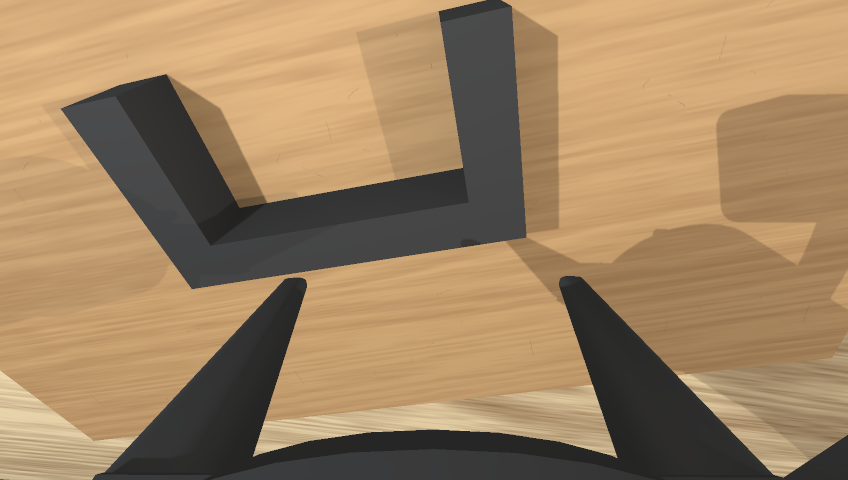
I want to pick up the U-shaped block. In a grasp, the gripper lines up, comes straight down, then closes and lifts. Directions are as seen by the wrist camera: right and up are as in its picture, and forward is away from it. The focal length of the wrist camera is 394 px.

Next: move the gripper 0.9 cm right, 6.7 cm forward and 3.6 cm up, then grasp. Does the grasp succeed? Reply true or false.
true

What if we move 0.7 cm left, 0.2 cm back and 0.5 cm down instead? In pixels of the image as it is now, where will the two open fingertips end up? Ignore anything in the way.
(275, 304) and (532, 302)

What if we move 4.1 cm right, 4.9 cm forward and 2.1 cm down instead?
(457, 325) and (625, 325)
